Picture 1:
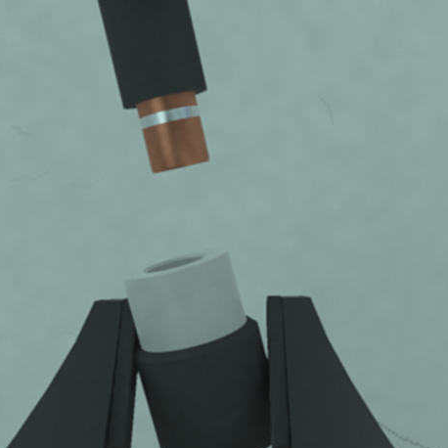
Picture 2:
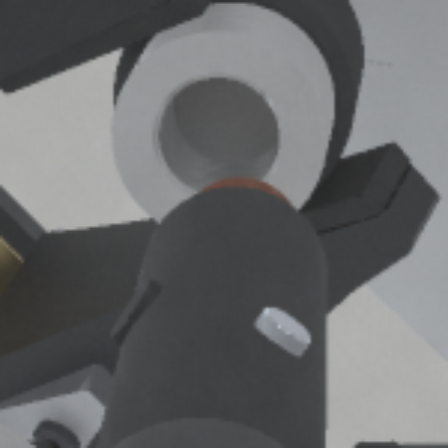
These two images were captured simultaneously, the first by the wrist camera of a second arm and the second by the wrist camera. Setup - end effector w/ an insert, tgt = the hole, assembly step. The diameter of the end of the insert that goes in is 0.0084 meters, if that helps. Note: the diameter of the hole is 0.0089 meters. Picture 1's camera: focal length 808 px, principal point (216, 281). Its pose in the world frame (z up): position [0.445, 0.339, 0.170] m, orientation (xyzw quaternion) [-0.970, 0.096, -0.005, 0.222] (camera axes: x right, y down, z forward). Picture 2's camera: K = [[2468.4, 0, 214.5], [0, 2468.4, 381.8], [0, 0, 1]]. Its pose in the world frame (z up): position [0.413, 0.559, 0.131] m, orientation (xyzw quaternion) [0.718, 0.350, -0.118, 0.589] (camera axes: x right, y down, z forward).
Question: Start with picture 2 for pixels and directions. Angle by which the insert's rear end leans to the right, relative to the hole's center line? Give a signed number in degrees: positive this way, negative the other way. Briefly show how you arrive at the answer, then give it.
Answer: Tip at (240, 234)
30 mm back along its center line: (221, 379)
If it were straight, that would be at (192, 383)
The difference has a component of 25.9 px to the right
At about 17.46 px/mm, that's 25.9 / 17.46 = 1.5 mm
Its rear end leans asin(1.5 / 30) = 3° that way, so its tip points to the left
So: +3
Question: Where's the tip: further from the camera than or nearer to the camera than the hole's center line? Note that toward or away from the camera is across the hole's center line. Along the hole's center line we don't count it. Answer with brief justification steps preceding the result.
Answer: Picture 2: tip at (240, 234), hole at (218, 138)
Picture 1: tip at (181, 167), hole at (175, 262)
Let g be the gap along the axis, d the offset away from picture 2's camera, and s the offset to the right in picture 2
s ≈ 3.8 mm
In picture 2 it looks 5.5 mm out along the axis: 0.27 g + 0.96 d - 0.04 s = 5.5
In picture 1 it looks 12.7 mm out along the axis: 0.99 g - 0.13 d + 0.06 s = 12.7
Solving: g = 12.9 mm, d = 2.3 mm
So: further
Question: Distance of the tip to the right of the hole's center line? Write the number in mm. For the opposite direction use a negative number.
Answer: +3.8
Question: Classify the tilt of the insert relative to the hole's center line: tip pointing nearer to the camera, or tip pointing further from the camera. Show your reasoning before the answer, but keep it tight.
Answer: Tip at (240, 234)
30 mm back along its center line: (221, 379)
If it were straight, that would be at (192, 383)
The difference has a component of 13.5 px nearer to the camera
At about 16.32 px/mm, that's 13.5 / 16.32 = 0.8 mm
Its rear end leans asin(0.8 / 30) = 2° that way, so its tip points further from the camera
So: further
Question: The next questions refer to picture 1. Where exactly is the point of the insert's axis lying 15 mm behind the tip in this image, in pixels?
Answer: (156, 60)
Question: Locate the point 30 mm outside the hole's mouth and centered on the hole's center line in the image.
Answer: (118, 54)
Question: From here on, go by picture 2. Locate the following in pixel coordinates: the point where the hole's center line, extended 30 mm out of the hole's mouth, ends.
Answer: (169, 259)
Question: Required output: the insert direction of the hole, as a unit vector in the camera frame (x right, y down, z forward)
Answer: [0.10, -0.34, 0.93]
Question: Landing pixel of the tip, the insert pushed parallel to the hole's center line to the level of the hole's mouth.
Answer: (256, 184)
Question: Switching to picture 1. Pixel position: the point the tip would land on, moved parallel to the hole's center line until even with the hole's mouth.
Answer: (204, 255)
